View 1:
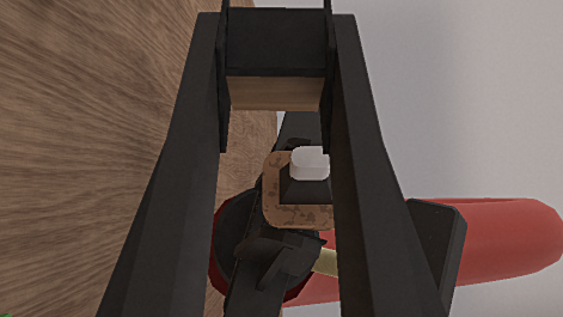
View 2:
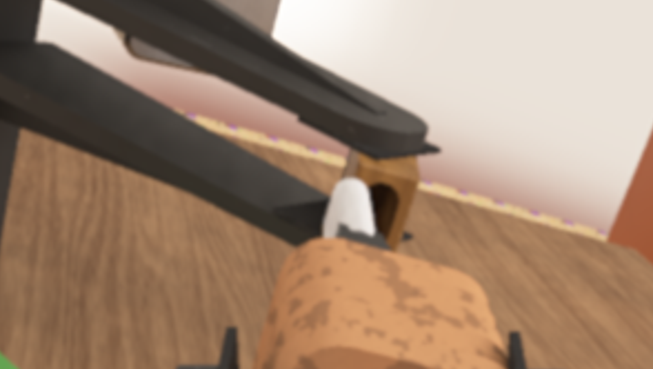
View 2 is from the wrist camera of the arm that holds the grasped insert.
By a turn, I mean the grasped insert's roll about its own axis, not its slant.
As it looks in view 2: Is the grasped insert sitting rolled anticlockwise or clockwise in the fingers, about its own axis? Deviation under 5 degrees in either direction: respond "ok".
clockwise

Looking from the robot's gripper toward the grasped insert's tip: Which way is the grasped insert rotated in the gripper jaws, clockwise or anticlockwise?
clockwise

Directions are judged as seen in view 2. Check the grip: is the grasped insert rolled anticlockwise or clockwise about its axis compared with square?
clockwise

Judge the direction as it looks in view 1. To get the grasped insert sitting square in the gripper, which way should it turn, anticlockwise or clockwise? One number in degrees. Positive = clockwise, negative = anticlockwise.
16.2
